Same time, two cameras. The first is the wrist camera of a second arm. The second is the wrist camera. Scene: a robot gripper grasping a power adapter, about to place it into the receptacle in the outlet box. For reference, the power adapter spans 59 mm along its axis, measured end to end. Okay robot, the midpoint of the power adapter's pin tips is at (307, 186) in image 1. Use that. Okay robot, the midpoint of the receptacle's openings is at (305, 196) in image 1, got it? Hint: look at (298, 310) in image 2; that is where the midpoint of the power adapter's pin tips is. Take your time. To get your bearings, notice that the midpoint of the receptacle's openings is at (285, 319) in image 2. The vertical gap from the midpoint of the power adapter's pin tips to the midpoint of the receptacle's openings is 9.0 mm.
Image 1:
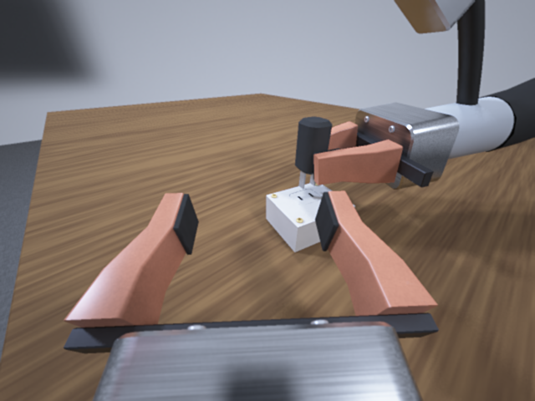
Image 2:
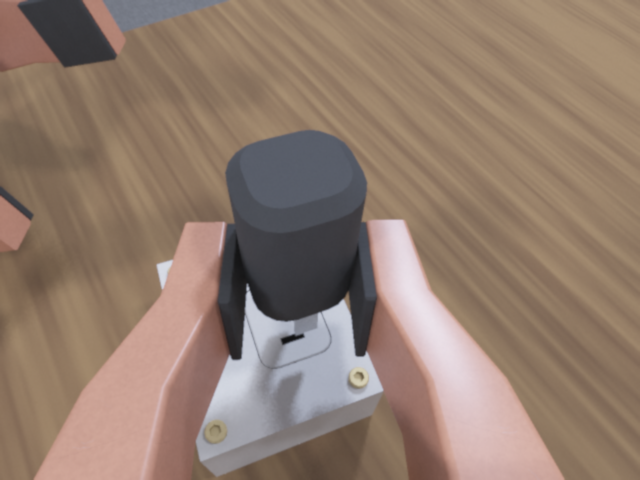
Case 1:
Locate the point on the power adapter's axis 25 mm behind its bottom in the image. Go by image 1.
(310, 161)
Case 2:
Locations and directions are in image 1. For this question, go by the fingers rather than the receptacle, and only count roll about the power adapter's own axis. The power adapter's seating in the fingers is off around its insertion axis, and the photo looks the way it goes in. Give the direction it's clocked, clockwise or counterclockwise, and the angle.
counterclockwise, 19°
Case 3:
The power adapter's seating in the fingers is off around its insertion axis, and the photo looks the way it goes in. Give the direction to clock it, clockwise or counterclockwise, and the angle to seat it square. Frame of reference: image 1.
clockwise, 19°
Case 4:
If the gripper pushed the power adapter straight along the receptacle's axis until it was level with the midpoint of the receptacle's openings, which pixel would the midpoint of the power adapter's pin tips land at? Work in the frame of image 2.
(298, 323)
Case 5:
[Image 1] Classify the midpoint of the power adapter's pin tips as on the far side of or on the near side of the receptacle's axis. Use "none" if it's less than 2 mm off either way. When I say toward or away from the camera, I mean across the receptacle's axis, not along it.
Far side
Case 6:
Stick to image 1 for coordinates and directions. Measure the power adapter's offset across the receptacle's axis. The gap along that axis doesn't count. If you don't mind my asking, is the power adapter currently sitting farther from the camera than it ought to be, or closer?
farther
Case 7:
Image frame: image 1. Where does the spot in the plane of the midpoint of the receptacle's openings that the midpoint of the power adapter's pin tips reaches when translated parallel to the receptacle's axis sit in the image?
(305, 194)
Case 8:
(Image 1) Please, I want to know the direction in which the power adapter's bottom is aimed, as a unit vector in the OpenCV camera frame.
[-0.01, 0.83, 0.55]
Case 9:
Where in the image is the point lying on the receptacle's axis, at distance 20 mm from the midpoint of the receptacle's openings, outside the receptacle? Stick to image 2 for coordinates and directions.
(283, 287)
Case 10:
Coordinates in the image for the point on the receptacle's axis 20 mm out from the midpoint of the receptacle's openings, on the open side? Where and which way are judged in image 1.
(308, 177)
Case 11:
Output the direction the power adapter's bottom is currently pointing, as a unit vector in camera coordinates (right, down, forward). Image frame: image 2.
[-0.03, 0.56, 0.83]
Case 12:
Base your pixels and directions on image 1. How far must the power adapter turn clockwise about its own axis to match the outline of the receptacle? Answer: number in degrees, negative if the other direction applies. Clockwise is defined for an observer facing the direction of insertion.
0
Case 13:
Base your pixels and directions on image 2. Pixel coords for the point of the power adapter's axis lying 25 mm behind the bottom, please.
(297, 265)
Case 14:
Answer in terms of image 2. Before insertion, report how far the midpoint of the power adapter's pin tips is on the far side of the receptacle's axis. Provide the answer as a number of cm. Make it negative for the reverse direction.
-0.16
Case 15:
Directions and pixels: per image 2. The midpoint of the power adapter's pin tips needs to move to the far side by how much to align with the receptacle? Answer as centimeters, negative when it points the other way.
0.16
